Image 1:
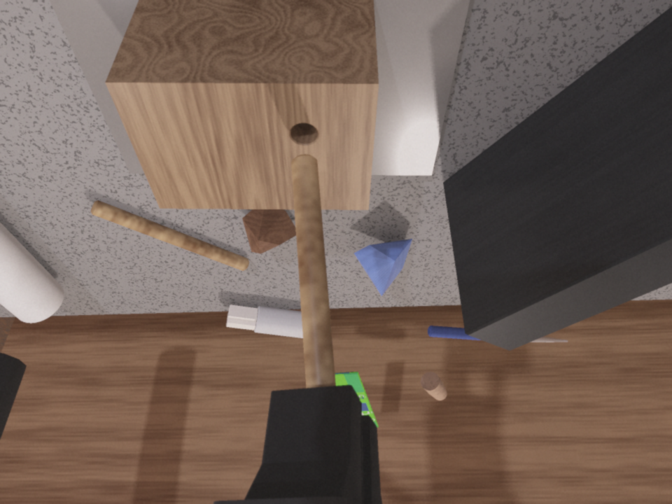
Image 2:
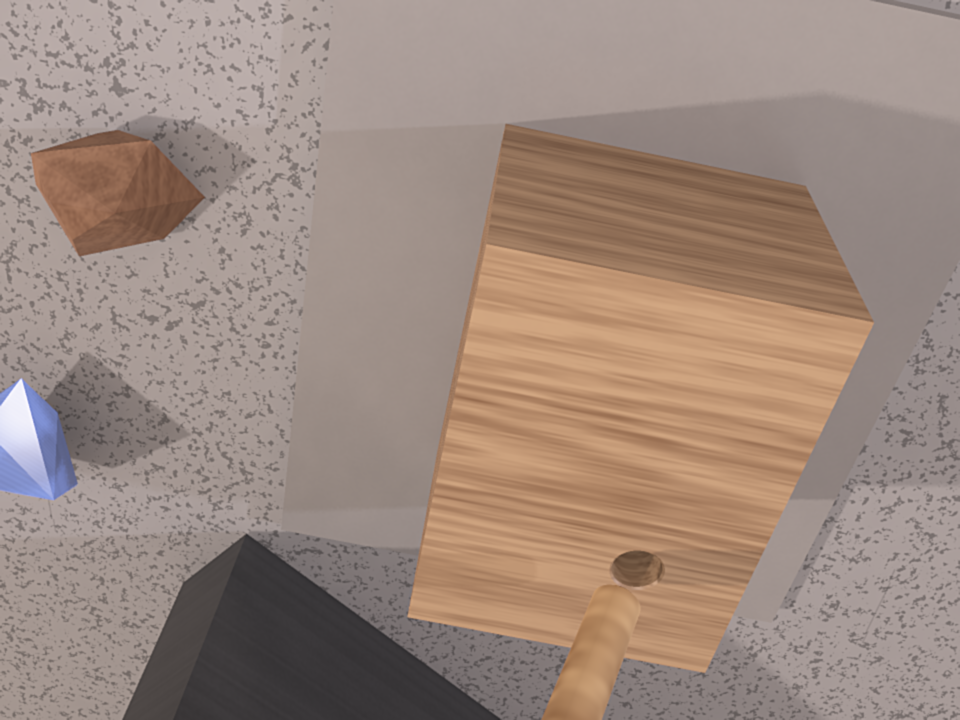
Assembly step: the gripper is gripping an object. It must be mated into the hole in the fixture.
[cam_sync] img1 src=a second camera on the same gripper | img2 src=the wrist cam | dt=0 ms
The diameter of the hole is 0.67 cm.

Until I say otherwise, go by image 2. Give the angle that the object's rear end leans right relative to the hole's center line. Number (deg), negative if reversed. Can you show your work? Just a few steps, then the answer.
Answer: Leading end at (618, 597)
10 mm back along its center line: (595, 657)
If it were straight, that would be at (621, 660)
The difference has a component of 26.2 px left
At about 8.38 px/mm, that's 26.2 / 8.38 = 3.1 mm
Its rear end leans asin(3.1 / 10) = 18° that way, so its leading end points right
So: -18

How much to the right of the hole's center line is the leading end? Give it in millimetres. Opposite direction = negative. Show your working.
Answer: Leading end at (618, 597), hole at (636, 570)
Gap along the axis ≈ 5.4 mm
Pushed straight in, it lands at (616, 567)
Its miss has a component of 19.9 px left
Scale that way ≈ 7.6 px/mm
Offset = 19.9 / 7.6 = 2.6 mm
So: -2.6

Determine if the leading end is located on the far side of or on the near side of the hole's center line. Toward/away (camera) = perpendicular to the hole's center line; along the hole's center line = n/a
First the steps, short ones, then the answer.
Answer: Image 2: leading end at (618, 597), hole at (636, 570)
Image 1: leading end at (304, 158), hole at (304, 134)
Let g be the gap along the axis, d the offset away from image 2's camera, and s the offset to the right in image 2
s ≈ -2.6 mm
In image 2 it looks 3.3 mm out along the axis: 0.71 g + 0.7 d + 0.01 s = 3.3
In image 1 it looks 5.7 mm out along the axis: 0.68 g - 0.29 d - 0.67 s = 5.7
Solving: g = 5.5 mm, d = -0.8 mm
So: near side
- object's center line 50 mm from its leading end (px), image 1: (319, 370)
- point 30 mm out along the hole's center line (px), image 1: (298, 233)
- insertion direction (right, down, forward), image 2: [0.08, -0.55, 0.83]
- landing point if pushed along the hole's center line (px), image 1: (305, 142)
